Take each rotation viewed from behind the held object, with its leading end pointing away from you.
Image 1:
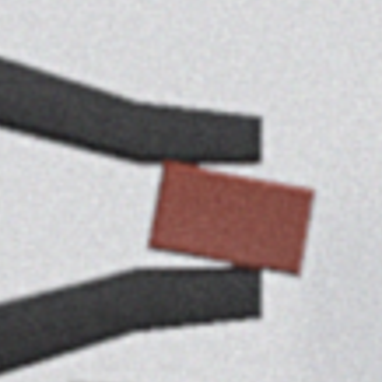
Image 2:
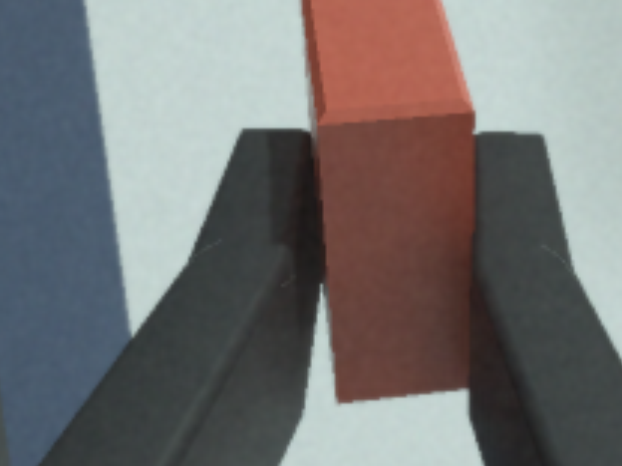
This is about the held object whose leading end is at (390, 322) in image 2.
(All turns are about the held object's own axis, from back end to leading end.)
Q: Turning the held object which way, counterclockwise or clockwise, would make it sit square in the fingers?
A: Clockwise
